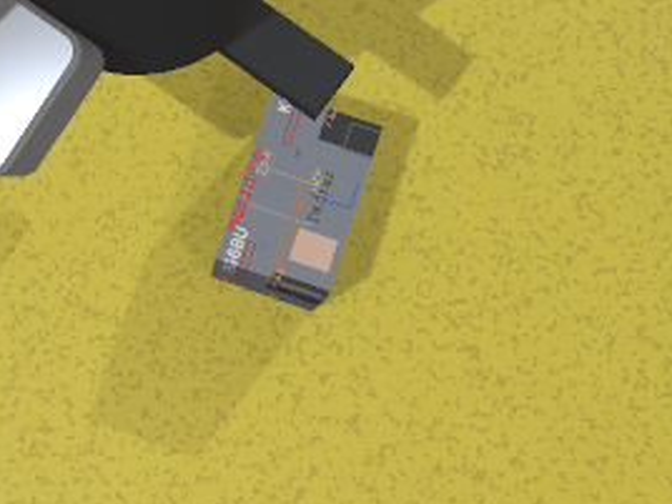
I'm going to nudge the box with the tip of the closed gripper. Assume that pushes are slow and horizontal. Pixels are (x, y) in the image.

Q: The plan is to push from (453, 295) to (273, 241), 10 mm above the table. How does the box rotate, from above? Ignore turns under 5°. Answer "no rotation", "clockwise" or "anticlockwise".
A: clockwise
